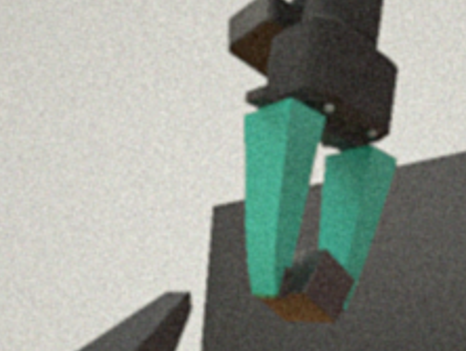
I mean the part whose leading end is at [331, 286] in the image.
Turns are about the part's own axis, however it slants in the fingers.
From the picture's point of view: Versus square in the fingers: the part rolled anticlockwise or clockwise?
clockwise
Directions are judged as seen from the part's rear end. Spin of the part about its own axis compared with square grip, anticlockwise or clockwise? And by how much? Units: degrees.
anticlockwise, 25°
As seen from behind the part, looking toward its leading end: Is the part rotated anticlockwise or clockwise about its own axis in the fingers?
anticlockwise
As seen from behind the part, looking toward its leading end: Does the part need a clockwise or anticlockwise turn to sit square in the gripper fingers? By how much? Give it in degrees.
clockwise, 25°
